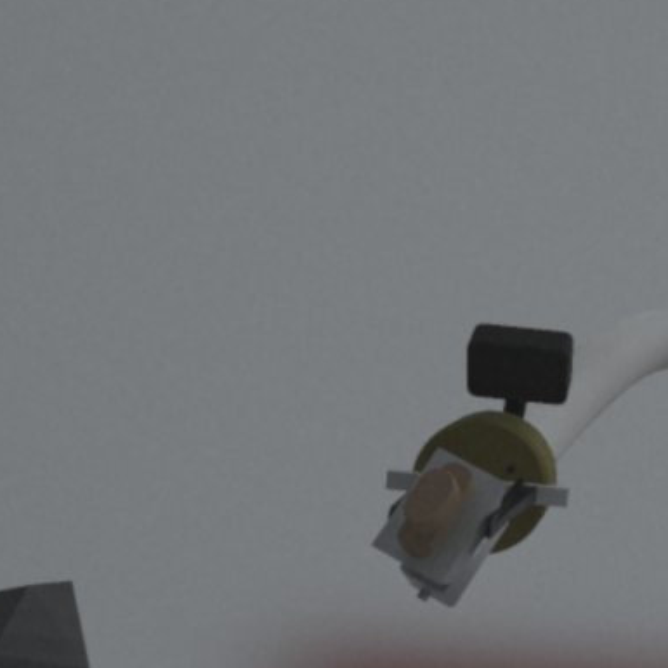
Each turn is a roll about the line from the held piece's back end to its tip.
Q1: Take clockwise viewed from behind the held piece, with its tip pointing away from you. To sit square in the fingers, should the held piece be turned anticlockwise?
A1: No

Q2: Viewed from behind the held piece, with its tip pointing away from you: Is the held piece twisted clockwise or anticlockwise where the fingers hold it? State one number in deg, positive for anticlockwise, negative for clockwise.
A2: 23.7

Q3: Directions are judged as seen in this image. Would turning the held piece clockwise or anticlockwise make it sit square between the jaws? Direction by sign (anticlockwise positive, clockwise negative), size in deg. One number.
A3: 23.7

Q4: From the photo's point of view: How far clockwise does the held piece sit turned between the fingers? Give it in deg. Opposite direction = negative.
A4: 23.7
